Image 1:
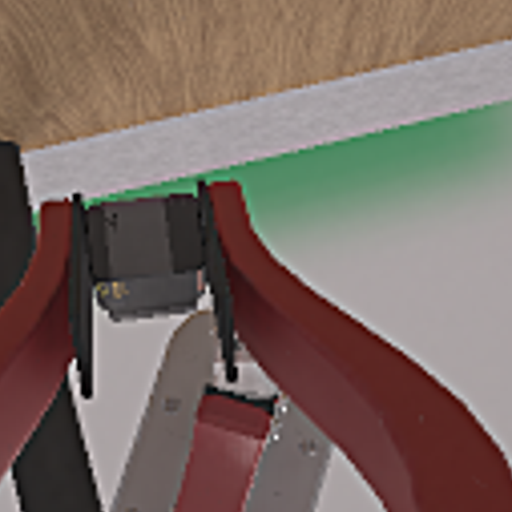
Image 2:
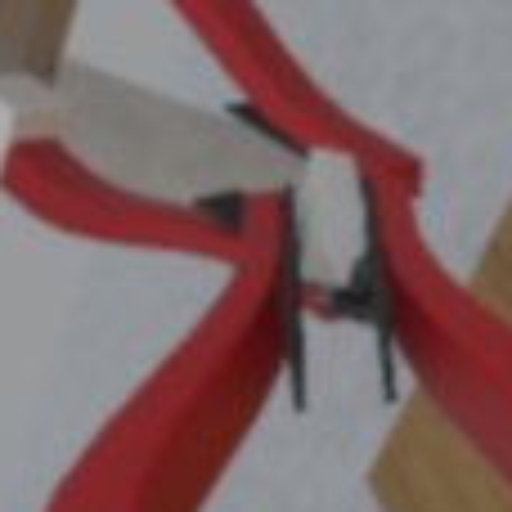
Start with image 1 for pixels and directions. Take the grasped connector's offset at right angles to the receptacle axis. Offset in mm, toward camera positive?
9.7 mm

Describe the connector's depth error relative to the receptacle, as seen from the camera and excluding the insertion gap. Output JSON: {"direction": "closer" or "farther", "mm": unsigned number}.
{"direction": "closer", "mm": 9.7}

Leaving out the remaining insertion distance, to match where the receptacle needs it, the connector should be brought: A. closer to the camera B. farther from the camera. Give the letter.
B

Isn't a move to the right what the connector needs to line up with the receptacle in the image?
No

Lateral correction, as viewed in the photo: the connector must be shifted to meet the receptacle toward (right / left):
Left

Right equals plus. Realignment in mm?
-16.5 mm
